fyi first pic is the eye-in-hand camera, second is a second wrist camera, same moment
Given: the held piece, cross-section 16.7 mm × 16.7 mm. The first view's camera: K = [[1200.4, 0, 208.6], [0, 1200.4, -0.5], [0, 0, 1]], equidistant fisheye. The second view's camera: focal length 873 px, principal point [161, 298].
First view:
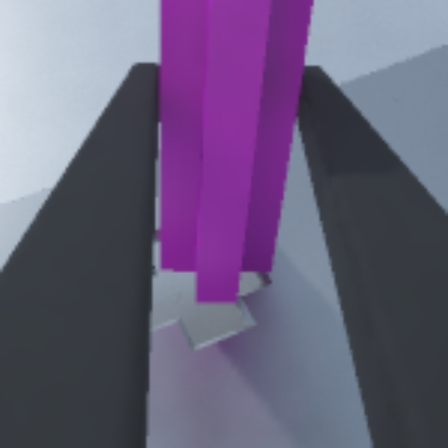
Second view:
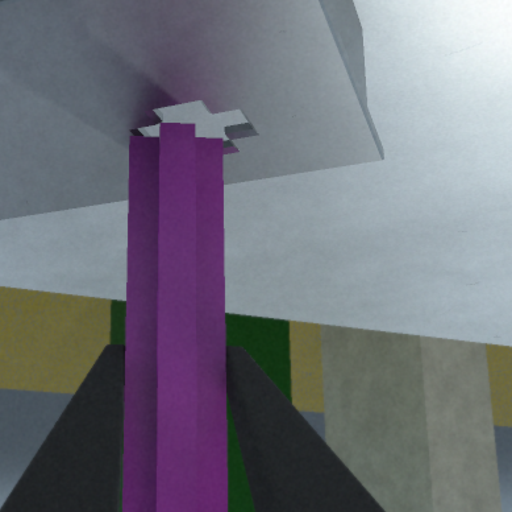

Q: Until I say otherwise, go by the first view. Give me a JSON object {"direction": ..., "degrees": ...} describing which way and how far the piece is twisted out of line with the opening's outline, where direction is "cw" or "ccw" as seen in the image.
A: {"direction": "cw", "degrees": 24}

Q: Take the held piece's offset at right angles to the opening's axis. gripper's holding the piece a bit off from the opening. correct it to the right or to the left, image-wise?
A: to the left

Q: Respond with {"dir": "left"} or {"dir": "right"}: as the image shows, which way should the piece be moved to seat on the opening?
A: {"dir": "left"}

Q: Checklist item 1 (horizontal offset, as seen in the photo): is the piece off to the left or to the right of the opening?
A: Right

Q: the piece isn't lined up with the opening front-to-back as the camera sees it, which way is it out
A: back, away from the camera
